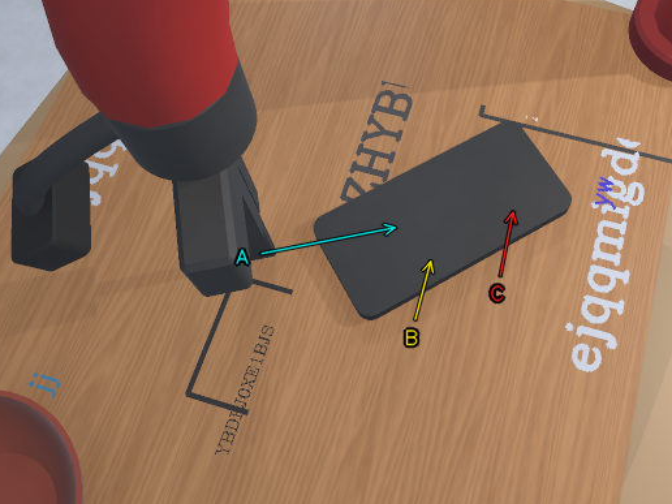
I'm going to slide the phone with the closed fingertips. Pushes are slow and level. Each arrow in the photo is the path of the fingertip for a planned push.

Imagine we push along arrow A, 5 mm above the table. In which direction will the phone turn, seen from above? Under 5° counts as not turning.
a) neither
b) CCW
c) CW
a
